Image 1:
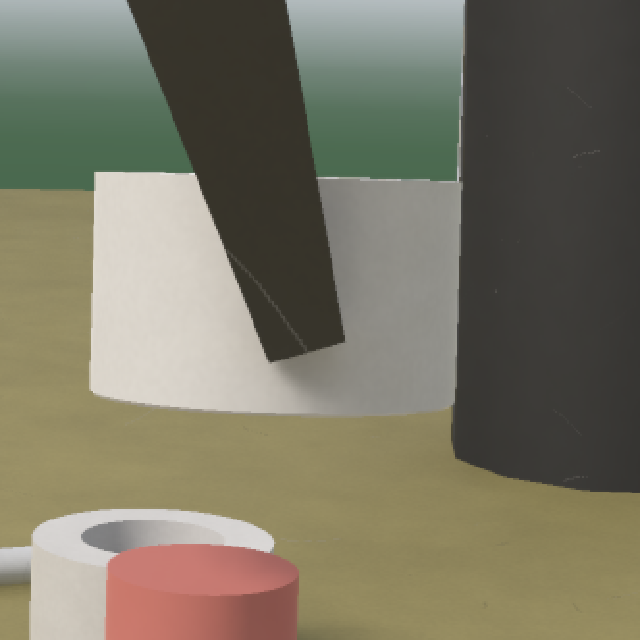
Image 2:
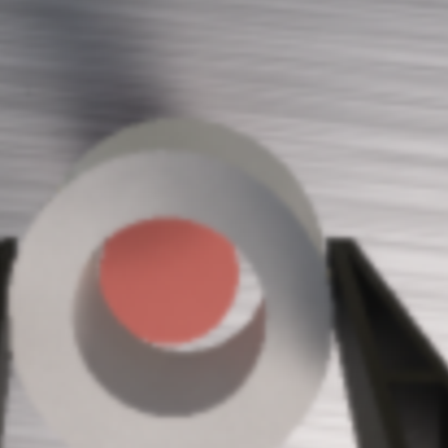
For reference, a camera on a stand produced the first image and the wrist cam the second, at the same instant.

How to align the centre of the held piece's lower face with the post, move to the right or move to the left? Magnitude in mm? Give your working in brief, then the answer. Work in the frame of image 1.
Leading end at (271, 397), post at (202, 568)
Gap along the axis ≈ 16.4 mm
Pushed straight on, it lands at (265, 573)
Its miss has a component of 62.5 px to the right
Scale that way ≈ 10.93 px/mm
Offset = 62.5 / 10.93 = 5.7 mm
So: 5.7 mm left

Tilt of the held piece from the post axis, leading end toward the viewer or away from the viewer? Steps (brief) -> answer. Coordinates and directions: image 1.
If it were straight, the held piece would be seen about 79° from end-on
It's seen about 84° from end-on
Its back end leans 84 - 79 = 5° away from the viewer, so its leading end points toward the viewer
So: toward

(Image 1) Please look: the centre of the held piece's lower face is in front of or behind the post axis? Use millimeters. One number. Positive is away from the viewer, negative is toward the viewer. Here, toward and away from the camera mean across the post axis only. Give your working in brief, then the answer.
Image 1: leading end at (271, 397), post at (202, 568)
Image 2: leading end at (181, 263), post at (169, 273)
Let g be the gap along the axis, d the offset away from image 1's camera, and s the offset to the right in image 1
s ≈ 5.7 mm
In image 1 it looks 15.5 mm out along the axis: 0.96 g + 0.26 d = 15.5
In image 2 it looks 1.5 mm across the axis (right is positive): -0.99 d + 0.11 s = 1.5
Solving: g = 16.4 mm, d = -0.9 mm
So: -0.9

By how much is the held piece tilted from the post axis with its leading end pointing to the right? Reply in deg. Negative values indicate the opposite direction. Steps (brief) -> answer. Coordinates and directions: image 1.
Leading end at (271, 397)
10 mm back along its center line: (274, 287)
If it were straight, that would be at (274, 288)
The difference has a component of 0.4 px to the left
At about 11.08 px/mm, that's 0.4 / 11.08 = 0.0 mm
Its back end leans asin(0.0 / 10) = 0° that way
So: 0

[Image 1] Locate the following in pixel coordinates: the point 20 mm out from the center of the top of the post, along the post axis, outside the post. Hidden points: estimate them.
(209, 353)

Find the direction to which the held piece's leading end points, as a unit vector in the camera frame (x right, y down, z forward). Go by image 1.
[-0.03, 1.00, 0.01]

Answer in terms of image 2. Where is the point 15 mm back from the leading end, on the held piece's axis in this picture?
(172, 302)

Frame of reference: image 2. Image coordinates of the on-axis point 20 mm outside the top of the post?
(173, 323)

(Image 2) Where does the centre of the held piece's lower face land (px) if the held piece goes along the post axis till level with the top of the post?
(178, 227)
